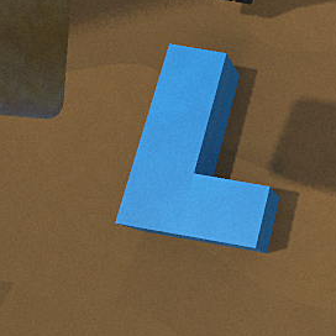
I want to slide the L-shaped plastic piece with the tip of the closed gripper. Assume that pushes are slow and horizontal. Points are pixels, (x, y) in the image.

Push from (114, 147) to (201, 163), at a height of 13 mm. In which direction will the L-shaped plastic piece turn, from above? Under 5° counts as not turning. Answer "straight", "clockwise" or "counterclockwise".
straight
